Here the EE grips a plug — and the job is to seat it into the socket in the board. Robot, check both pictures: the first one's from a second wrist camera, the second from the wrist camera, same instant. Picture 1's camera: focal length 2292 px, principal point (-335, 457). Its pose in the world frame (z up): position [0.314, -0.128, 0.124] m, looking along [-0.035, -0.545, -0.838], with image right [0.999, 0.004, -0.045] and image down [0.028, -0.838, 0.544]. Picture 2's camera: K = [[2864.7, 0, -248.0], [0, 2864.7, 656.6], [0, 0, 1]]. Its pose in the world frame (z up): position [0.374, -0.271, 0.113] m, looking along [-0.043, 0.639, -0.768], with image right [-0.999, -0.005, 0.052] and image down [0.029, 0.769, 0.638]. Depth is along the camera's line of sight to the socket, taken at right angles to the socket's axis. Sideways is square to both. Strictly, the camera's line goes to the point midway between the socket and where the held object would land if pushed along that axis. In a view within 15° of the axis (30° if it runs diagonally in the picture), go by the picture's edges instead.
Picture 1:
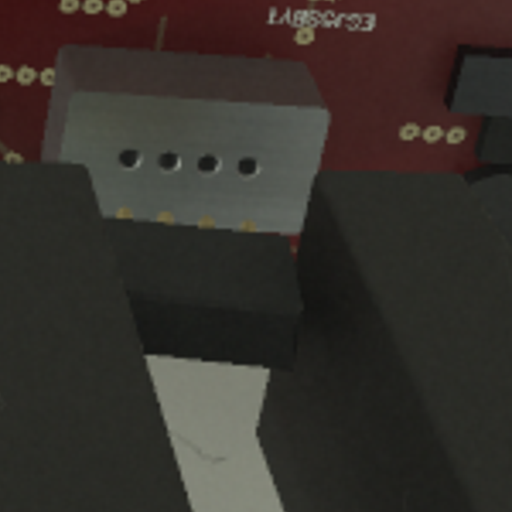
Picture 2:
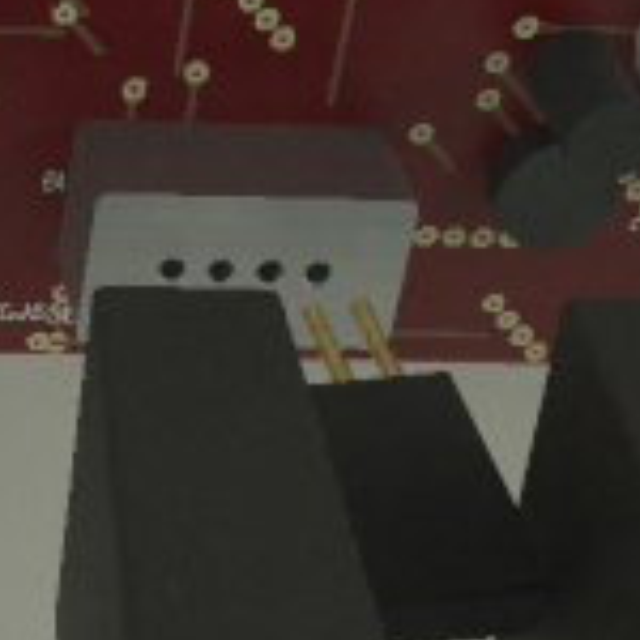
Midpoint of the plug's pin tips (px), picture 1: (185, 221)
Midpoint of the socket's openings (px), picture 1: (188, 163)
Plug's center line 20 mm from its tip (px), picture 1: (193, 326)
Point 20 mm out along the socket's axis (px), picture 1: (240, 317)
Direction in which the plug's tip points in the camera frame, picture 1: [0.19, -0.38, 0.91]
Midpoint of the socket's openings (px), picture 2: (245, 273)
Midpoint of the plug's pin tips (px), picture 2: (286, 312)
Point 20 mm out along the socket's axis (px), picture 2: (325, 506)
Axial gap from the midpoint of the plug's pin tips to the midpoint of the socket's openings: 6 mm
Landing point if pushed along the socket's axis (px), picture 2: (264, 251)
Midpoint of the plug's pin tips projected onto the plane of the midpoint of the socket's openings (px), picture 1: (173, 180)

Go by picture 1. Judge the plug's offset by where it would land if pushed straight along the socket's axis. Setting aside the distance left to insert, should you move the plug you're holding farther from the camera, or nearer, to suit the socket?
Nearer

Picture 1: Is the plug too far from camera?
Yes

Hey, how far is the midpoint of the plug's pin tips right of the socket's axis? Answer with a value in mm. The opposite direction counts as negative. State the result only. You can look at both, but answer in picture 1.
-1

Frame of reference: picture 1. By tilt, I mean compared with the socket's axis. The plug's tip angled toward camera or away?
away

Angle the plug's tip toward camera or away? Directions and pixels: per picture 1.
toward

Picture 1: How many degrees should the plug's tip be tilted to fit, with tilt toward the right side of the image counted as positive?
-4°

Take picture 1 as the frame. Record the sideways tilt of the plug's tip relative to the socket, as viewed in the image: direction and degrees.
Right, 4°

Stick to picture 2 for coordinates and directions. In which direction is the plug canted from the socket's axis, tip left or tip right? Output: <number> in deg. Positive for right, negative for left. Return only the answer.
-4

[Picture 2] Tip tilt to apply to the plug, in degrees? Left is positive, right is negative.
-4°
